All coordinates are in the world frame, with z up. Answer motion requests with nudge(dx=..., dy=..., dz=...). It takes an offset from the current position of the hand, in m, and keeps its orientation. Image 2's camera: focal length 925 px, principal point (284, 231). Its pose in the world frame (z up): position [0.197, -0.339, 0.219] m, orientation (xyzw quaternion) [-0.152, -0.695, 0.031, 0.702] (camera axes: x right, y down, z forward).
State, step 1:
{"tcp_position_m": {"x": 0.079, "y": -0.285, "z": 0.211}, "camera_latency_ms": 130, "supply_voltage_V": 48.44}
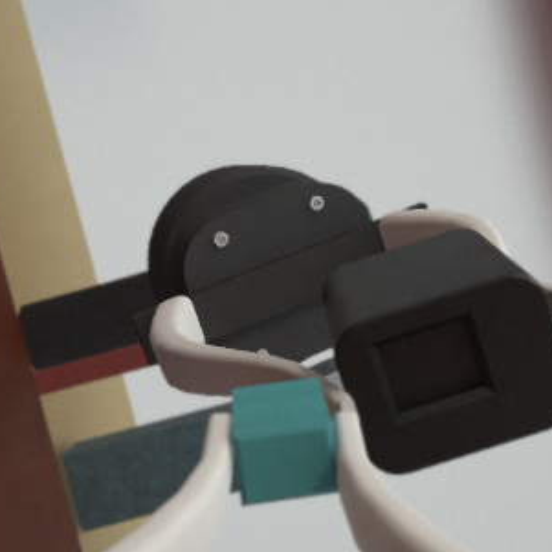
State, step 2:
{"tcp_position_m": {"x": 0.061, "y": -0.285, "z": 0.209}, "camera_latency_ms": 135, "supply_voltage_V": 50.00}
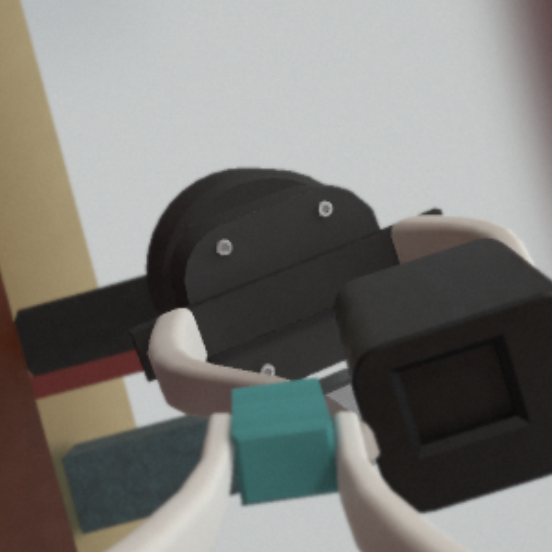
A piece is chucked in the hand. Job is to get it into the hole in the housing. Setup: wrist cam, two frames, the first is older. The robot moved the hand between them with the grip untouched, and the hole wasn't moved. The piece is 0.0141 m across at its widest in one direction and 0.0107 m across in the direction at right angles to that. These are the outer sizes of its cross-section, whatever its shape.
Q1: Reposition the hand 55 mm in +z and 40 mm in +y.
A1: nudge(dx=0.000, dy=0.040, dz=0.055)
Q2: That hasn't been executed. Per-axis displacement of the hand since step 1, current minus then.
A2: {"x": -0.018, "y": 0.000, "z": -0.002}
